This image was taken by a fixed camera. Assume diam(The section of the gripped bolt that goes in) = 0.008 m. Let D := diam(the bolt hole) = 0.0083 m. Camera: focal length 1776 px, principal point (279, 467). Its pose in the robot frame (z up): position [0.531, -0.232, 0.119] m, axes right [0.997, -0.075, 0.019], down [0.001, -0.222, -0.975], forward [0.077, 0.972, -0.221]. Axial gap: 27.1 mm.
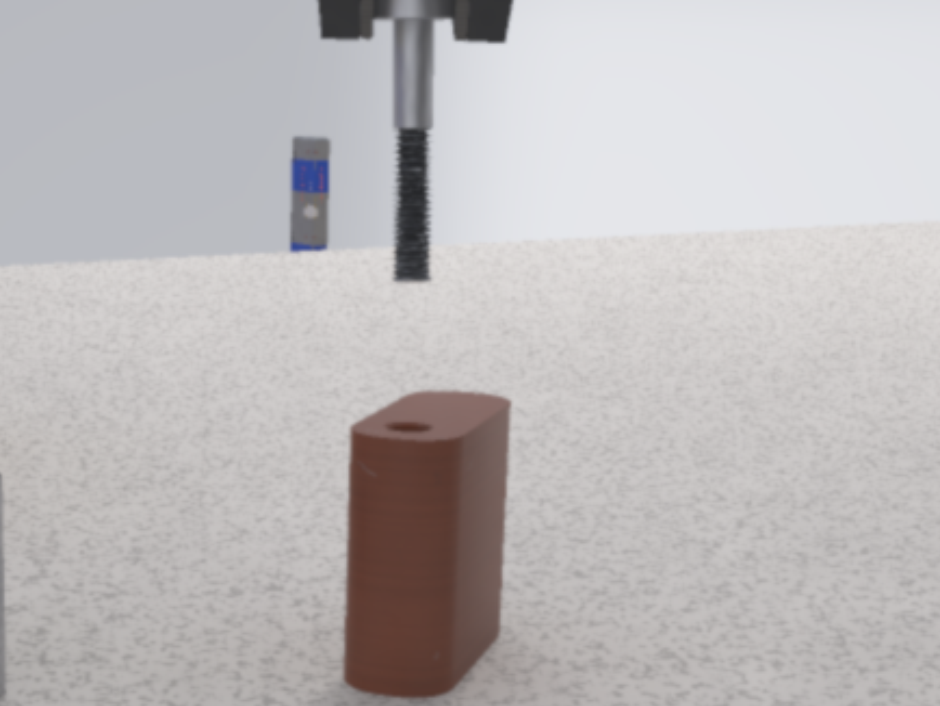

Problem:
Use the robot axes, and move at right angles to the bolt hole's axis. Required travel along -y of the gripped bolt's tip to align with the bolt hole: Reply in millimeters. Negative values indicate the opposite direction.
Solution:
9.1
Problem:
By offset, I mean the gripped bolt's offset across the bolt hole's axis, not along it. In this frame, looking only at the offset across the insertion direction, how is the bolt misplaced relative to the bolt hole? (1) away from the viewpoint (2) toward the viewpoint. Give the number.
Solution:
1
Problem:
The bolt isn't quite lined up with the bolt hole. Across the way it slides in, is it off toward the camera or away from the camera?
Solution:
away
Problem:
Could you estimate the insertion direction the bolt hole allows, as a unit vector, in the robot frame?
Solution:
[0.00, 0.00, -1.00]
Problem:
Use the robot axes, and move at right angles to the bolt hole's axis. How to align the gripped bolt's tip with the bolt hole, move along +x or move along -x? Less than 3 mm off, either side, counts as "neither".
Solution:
neither
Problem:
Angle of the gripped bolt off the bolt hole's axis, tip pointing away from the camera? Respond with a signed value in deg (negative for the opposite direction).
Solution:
-1
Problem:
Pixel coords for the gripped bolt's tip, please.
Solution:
(411, 281)
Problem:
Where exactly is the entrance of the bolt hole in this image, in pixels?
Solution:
(408, 427)
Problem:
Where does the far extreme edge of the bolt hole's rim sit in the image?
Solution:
(408, 422)
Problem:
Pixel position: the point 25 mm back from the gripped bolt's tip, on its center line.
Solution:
(412, 150)
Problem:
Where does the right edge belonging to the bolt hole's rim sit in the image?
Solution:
(429, 427)
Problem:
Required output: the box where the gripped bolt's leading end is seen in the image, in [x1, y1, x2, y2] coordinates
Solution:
[392, 279, 431, 282]
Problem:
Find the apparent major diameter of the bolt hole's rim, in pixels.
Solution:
43
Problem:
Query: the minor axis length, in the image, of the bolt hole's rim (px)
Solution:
8
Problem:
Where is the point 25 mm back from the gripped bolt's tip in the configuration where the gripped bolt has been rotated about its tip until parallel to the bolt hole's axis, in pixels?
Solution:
(416, 150)
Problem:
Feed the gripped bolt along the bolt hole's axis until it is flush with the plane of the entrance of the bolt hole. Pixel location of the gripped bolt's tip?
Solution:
(407, 417)
